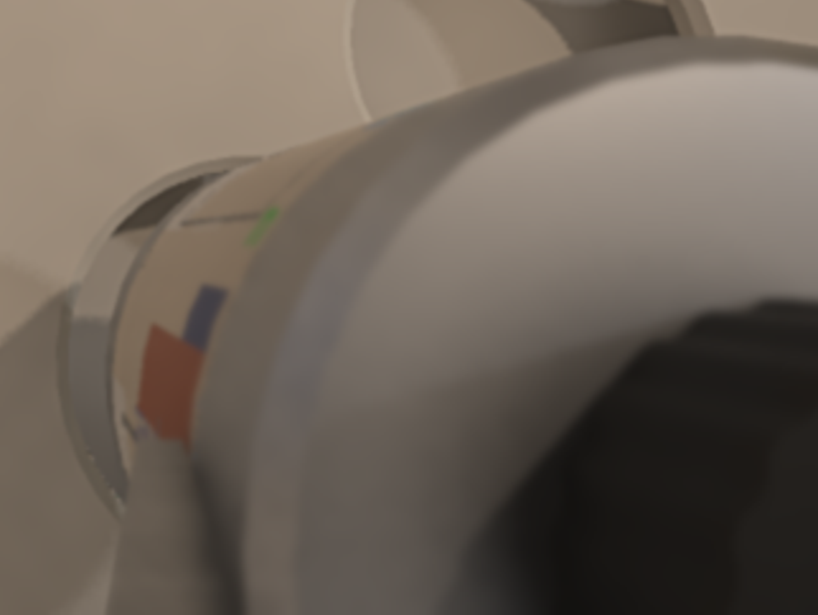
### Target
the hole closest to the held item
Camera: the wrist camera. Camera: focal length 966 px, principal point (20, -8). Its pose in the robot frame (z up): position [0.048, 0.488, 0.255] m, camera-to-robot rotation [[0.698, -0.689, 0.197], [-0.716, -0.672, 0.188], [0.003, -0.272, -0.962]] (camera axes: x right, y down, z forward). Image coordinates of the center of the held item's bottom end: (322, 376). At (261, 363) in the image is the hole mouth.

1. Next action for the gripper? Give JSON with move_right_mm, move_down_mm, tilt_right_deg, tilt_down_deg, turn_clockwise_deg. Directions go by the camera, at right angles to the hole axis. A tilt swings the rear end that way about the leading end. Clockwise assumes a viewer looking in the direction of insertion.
{"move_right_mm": -0.8, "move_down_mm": 1.2, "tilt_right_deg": 0, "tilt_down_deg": -1, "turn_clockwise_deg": 0}
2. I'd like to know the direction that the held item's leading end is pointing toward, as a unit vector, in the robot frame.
[0.02, 0.02, -1.00]
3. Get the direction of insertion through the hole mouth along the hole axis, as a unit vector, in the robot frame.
[0.00, 0.00, -1.00]
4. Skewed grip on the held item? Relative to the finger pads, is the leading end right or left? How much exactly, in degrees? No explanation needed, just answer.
0 degrees
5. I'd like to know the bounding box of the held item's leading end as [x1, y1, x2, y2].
[120, 170, 527, 604]
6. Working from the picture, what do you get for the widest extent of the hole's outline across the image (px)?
417
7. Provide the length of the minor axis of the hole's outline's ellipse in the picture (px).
379
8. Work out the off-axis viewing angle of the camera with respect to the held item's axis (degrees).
18
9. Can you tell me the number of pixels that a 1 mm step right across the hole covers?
6.2
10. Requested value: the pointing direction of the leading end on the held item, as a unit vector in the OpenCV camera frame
[-0.01, 0.25, 0.97]
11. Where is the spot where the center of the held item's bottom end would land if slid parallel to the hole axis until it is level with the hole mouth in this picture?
(265, 355)
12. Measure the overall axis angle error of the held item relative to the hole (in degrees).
1
